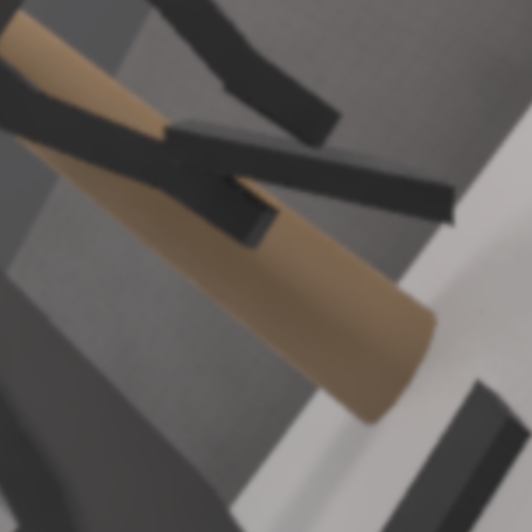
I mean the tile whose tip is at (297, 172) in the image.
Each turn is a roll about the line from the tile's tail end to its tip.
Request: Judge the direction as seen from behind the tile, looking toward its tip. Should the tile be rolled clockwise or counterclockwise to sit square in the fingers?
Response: Counterclockwise

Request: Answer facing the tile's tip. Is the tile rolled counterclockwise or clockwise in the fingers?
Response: Counterclockwise
